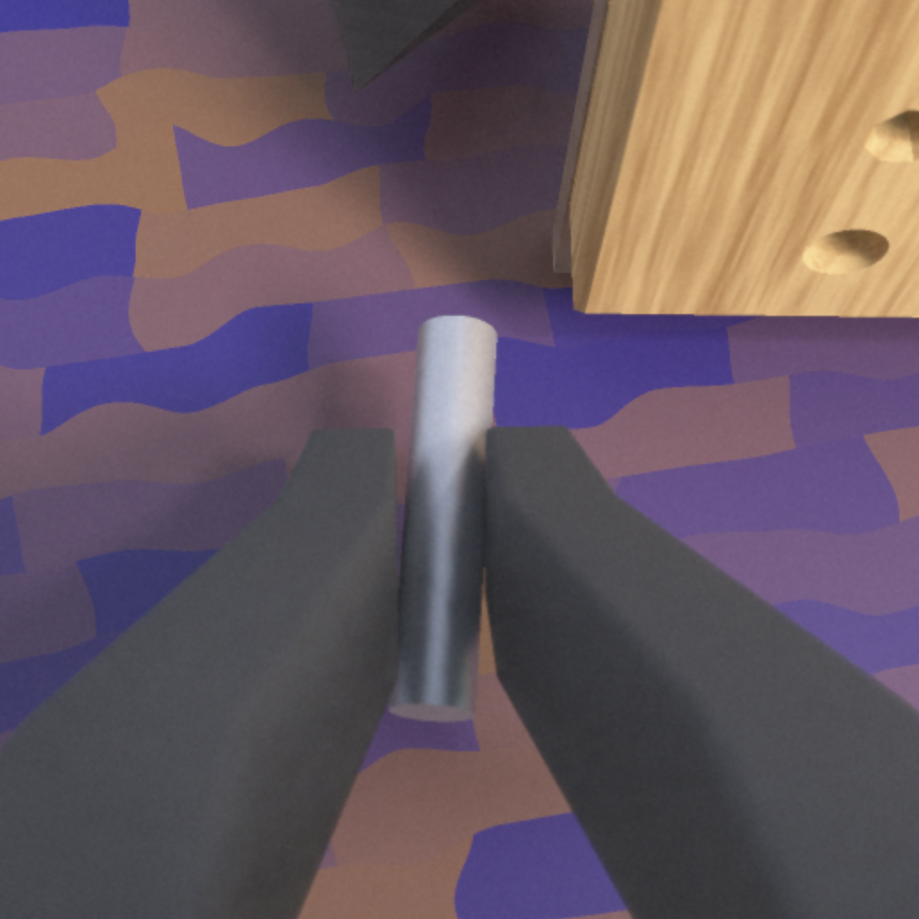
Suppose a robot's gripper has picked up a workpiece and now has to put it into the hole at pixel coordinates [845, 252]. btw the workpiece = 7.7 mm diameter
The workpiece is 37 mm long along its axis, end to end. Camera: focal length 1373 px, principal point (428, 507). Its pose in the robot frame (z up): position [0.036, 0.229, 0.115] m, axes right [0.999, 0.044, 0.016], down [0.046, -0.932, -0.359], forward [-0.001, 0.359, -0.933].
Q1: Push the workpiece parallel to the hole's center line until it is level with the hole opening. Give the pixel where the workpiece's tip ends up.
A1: (457, 254)
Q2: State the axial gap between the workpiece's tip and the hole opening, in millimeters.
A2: 9.0
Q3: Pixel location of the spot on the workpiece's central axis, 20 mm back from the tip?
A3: (444, 526)
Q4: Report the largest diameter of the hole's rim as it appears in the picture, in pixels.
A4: 88
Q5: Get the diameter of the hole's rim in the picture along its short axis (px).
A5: 42
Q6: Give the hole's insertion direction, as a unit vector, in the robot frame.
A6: [-0.04, 1.00, 0.00]
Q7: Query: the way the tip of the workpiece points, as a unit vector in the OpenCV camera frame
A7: [0.07, -0.94, 0.33]
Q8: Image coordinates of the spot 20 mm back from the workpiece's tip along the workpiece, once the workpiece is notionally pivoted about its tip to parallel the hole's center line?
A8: (457, 525)
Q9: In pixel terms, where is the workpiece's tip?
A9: (457, 334)
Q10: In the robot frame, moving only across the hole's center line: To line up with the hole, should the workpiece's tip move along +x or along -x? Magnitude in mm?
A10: 38.7 mm +x
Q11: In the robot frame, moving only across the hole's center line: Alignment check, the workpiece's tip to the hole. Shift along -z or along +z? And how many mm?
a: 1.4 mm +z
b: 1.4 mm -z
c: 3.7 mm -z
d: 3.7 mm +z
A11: a
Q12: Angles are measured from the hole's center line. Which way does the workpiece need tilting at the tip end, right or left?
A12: Left
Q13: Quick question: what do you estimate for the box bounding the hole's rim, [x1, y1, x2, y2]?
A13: [803, 229, 889, 273]
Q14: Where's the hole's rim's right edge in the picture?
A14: (888, 248)
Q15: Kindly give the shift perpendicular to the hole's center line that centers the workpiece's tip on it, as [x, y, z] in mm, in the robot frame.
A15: [38.7, 1.5, 1.4]
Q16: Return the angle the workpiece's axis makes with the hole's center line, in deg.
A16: 4
